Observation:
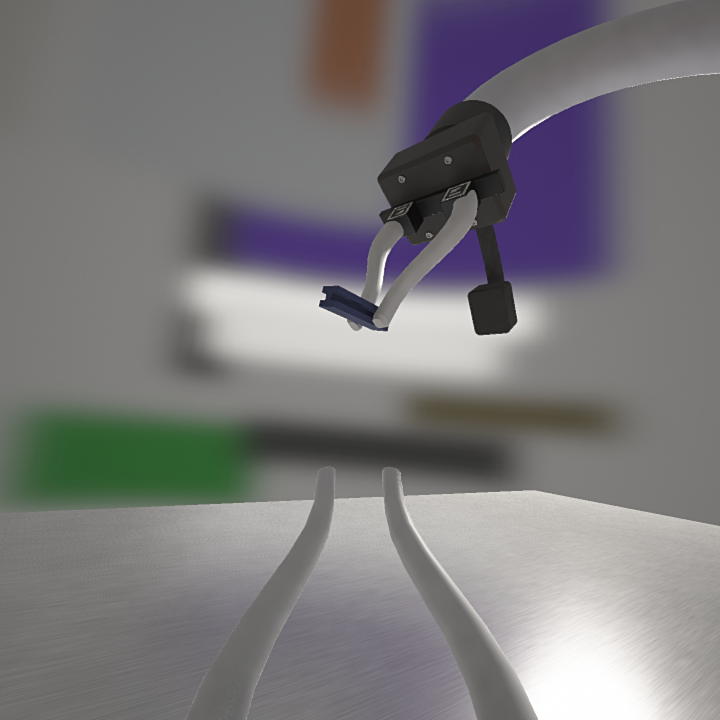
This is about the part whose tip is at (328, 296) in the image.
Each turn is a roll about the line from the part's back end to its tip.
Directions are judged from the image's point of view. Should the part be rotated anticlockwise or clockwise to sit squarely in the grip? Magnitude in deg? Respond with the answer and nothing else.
9° anticlockwise

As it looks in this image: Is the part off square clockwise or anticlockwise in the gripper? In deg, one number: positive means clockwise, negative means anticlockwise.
9
